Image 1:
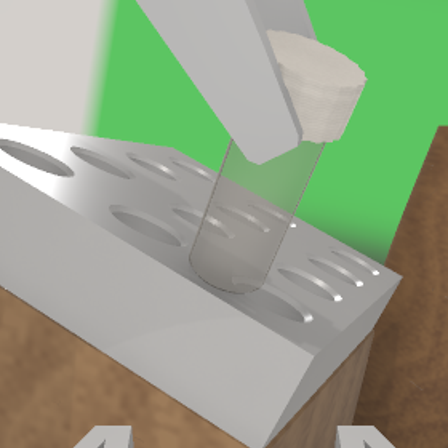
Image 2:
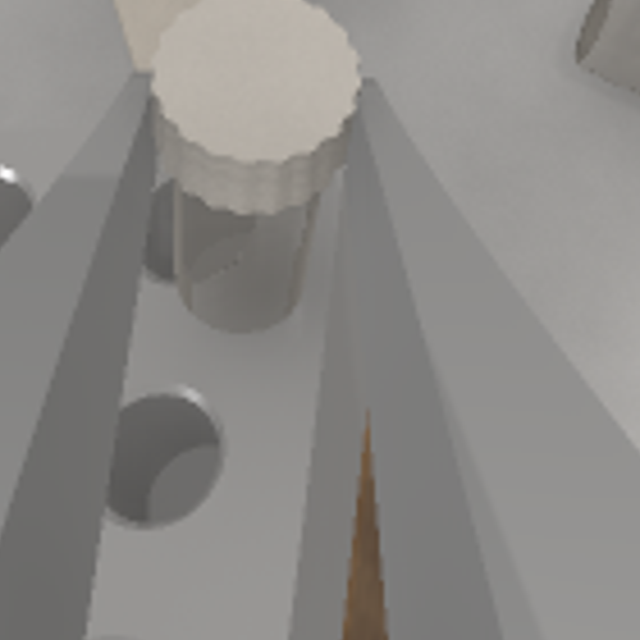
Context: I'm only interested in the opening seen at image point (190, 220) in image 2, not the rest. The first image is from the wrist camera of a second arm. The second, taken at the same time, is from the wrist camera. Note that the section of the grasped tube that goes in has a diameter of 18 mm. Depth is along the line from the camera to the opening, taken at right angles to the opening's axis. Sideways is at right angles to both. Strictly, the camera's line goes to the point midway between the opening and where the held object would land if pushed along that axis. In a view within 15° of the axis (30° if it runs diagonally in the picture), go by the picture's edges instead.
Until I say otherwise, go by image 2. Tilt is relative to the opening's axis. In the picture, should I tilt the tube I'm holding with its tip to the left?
No
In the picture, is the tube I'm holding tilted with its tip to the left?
Yes
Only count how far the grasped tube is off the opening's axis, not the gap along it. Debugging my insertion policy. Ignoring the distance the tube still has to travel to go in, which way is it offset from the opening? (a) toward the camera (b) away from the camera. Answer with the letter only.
a
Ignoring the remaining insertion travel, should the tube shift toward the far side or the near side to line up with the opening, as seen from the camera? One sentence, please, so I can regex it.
It should shift toward the far side.
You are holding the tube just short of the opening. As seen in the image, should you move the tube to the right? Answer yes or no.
No
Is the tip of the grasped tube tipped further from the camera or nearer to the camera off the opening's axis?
Further
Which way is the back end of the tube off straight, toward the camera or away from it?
Toward the camera, by 12°.
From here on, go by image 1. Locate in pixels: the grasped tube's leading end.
(226, 270)
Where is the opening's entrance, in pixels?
(272, 298)
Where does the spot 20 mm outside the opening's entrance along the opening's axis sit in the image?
(312, 223)
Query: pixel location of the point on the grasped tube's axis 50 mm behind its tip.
(309, 62)
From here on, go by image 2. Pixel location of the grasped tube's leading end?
(240, 276)
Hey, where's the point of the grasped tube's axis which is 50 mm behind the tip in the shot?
(256, 77)
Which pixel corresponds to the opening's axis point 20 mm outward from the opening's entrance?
(139, 150)
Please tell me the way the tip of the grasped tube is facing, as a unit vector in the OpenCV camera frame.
[-0.04, 0.54, 0.84]
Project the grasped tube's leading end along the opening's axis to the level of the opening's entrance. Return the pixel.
(246, 285)
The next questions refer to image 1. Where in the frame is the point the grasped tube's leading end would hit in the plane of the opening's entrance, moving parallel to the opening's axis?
(220, 281)
